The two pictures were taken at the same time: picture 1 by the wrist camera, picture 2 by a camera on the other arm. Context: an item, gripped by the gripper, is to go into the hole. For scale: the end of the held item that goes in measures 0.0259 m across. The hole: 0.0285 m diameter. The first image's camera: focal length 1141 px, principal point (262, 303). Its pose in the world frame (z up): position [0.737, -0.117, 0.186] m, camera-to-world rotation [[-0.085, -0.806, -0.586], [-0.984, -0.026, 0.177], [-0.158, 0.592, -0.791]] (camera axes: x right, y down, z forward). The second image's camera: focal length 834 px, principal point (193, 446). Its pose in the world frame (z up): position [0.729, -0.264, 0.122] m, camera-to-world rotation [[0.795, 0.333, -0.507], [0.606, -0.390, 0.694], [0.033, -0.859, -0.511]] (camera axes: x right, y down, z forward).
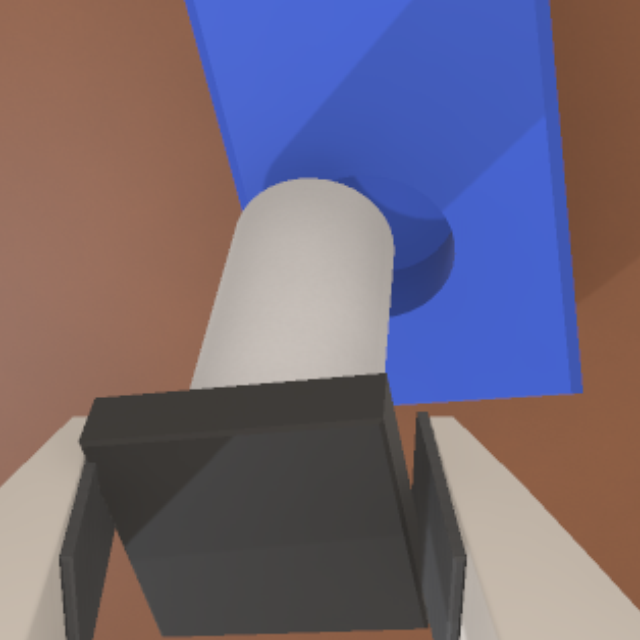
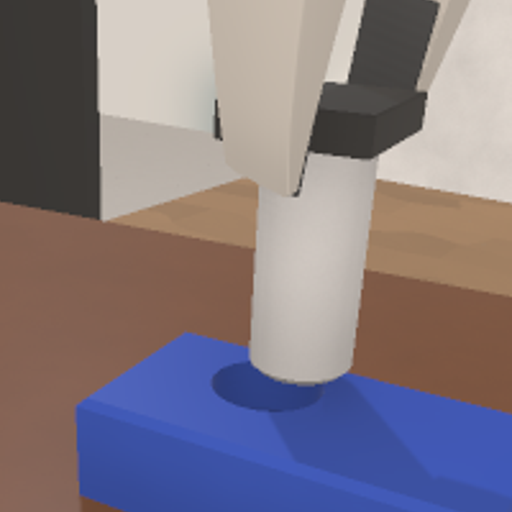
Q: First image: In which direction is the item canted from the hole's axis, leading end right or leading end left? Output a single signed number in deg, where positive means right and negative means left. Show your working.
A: Leading end at (314, 241)
50 mm back along its center line: (275, 456)
If it were straight, that would be at (267, 455)
The difference has a component of 8.9 px right
At about 7.83 px/mm, that's 8.9 / 7.83 = 1.1 mm
Its rear end leans asin(1.1 / 50) = 1° that way, so its leading end points left
Answer: -1
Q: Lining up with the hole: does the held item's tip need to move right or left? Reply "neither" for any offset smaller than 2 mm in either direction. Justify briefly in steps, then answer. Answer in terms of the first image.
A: Leading end at (314, 241), hole at (368, 250)
Gap along the axis ≈ 3.8 mm
Pushed straight in, it lands at (317, 228)
Its miss has a component of 53.7 px left
Scale that way ≈ 6.05 px/mm
Offset = 53.7 / 6.05 = 8.9 mm
Answer: Right
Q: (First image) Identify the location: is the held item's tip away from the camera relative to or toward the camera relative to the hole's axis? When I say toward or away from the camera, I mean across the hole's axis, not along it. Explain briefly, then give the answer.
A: The first image: leading end at (314, 241), hole at (368, 250)
The second image: leading end at (299, 365), hole at (267, 384)
Let g be the gap along the axis, d the offset away from the first image's camera, and s the offset to the right in the first image
s ≈ -8.9 mm
In the first image it looks -0.2 mm out along the axis: 0.56 g + 0.83 d + 0.03 s = -0.2
In the second image it looks 5.6 mm out along the axis: 0.9 g + 0.3 d - 0.33 s = 5.6
Solving: g = 3.8 mm, d = -2.5 mm
Answer: Toward
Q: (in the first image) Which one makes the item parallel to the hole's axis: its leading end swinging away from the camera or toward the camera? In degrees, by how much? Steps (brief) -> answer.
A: Leading end at (314, 241)
50 mm back along its center line: (275, 456)
If it were straight, that would be at (267, 455)
The difference has a component of 0.7 px toward the camera
At about 5.58 px/mm, that's 0.7 / 5.58 = 0.1 mm
Its rear end leans asin(0.1 / 50) = 0° that way
Answer: 0°
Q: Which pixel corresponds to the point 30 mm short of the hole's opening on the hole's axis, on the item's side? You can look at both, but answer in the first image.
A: (350, 364)
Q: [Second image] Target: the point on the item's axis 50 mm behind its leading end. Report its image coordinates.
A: (318, 162)
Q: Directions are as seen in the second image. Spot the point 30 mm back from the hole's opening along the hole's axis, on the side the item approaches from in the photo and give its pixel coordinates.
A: (277, 269)
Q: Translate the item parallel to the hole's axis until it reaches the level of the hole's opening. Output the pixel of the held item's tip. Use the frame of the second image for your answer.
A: (298, 378)
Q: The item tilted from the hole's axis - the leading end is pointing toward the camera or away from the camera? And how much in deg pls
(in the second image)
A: Away, 1°
